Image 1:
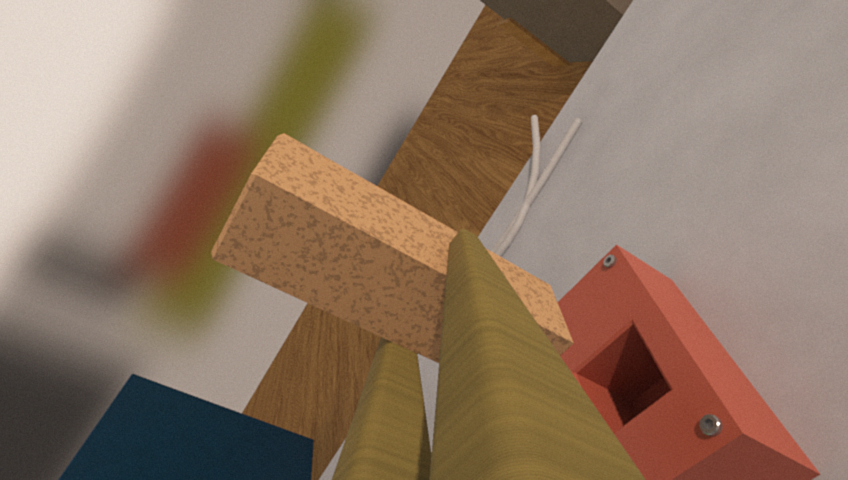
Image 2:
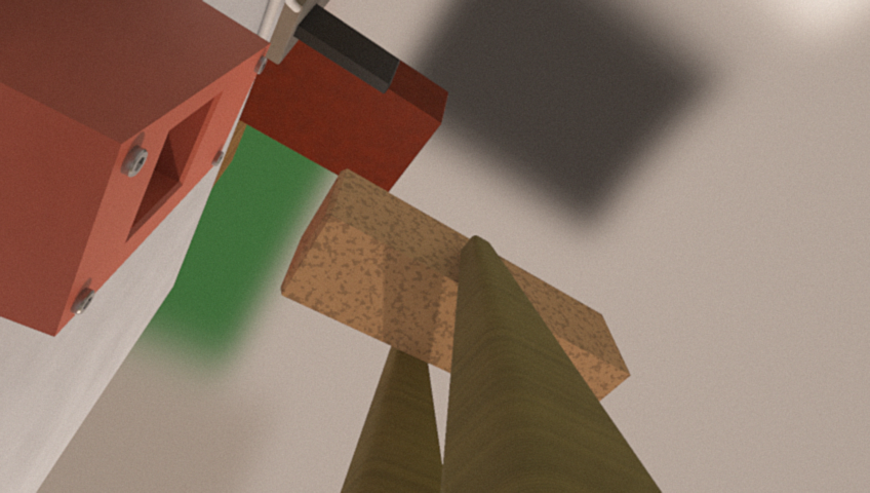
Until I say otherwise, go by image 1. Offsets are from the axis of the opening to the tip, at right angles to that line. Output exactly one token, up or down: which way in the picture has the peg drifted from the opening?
down
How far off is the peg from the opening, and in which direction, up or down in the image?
0.8 mm down
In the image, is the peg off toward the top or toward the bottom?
Bottom
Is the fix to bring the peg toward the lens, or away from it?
Toward the lens, 0.8 mm.
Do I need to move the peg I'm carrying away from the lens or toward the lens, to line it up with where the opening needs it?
I need to move it toward the lens.
